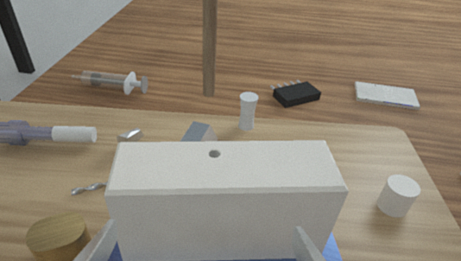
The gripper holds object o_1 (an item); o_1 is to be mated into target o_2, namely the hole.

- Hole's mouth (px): (214, 153)
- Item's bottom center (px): (208, 93)
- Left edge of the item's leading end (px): (202, 93)
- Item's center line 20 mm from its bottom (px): (209, 47)
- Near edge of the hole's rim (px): (214, 157)
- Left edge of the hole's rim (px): (208, 153)
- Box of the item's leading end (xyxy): [202, 89, 214, 97]
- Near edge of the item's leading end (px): (208, 97)
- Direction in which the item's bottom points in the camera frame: [-0.02, 0.66, 0.75]
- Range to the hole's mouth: 15.0 cm
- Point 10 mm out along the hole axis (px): (214, 135)
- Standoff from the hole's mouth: 30 mm
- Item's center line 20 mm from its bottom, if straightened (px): (209, 44)
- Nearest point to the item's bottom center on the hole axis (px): (216, 94)
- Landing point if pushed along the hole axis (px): (207, 151)

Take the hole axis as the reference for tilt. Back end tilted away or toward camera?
toward

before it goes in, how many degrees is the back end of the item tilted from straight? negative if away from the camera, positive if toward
+7.3°
